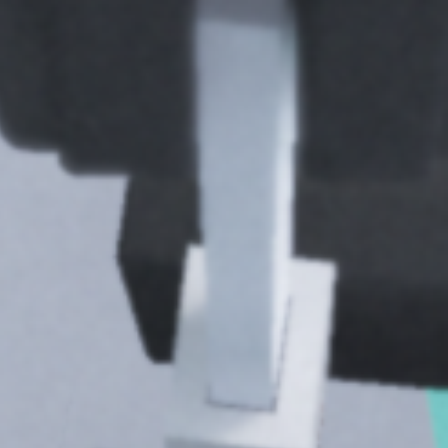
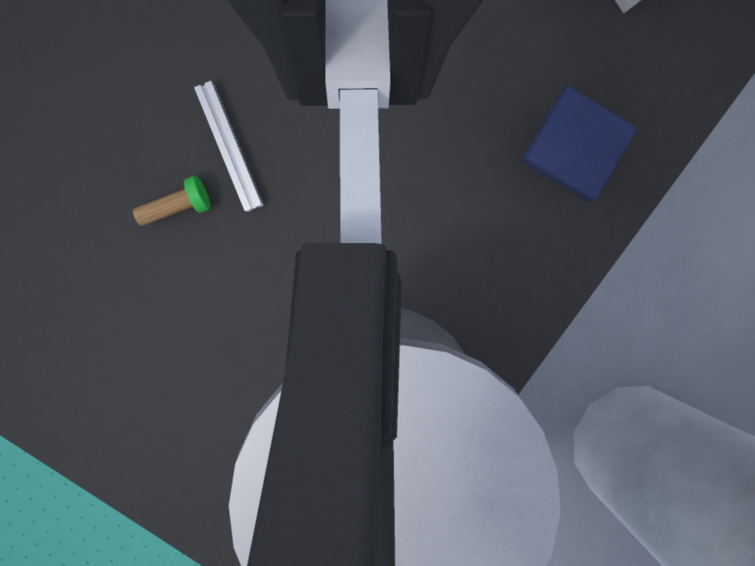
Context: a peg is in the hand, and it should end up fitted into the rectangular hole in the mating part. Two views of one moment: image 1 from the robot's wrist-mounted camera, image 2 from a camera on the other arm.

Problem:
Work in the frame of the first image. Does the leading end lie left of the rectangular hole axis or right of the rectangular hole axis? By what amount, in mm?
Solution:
0 mm
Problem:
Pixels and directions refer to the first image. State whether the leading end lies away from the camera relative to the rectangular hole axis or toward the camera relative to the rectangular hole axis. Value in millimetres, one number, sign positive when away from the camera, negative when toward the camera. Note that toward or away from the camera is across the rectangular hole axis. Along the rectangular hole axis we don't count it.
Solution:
0
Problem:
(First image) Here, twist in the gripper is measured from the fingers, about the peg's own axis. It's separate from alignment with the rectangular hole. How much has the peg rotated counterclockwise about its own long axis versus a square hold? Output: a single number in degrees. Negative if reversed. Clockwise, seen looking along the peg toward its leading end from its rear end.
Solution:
-7
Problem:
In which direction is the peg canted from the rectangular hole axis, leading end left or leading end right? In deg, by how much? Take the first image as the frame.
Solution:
0°
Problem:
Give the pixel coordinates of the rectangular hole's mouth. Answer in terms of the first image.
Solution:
(249, 349)
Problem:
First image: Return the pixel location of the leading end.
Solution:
(248, 349)
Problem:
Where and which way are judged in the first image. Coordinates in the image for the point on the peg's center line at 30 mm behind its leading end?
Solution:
(248, 114)
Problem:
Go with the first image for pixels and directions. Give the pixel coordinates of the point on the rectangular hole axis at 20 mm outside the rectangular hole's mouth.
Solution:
(247, 204)
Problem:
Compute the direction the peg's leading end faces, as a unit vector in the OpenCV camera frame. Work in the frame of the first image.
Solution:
[-0.04, 0.18, 0.98]
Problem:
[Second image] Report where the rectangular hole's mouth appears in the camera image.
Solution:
(358, 95)
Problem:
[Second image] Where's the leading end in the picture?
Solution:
(358, 95)
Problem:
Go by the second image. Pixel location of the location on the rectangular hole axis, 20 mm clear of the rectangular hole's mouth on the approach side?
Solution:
(359, 186)
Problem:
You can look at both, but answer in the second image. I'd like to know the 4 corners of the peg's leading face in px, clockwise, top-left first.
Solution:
(339, 89), (377, 89), (376, 101), (340, 101)
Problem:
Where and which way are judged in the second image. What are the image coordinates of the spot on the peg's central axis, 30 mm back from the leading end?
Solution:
(360, 236)
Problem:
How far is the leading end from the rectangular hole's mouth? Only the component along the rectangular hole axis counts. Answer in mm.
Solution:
0 mm
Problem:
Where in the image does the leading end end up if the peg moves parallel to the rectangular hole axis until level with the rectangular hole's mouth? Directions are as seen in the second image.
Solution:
(358, 95)
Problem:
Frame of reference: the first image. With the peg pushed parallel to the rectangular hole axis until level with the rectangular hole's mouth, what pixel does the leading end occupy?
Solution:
(248, 351)
